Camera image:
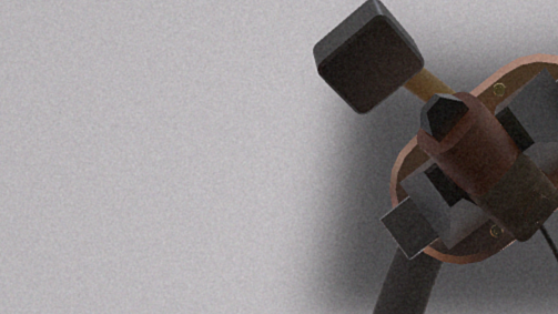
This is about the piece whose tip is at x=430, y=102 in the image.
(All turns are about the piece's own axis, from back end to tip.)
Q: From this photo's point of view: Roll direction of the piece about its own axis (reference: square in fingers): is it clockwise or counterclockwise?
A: Counterclockwise

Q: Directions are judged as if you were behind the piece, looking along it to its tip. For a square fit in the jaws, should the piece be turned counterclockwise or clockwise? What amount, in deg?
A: Counterclockwise, 17 deg
